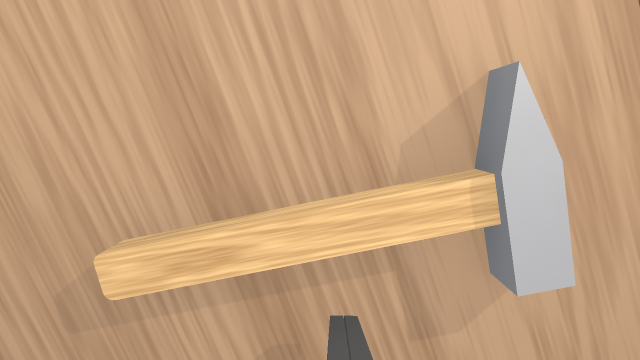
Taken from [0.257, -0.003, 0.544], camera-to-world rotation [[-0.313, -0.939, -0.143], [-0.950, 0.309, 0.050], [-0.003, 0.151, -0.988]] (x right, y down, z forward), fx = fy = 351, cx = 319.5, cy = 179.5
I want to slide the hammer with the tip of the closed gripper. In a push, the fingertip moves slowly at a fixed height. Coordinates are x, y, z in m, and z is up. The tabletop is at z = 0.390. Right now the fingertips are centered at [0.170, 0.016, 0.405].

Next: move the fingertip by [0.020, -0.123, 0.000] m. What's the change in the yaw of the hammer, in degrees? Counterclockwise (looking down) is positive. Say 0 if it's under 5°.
59
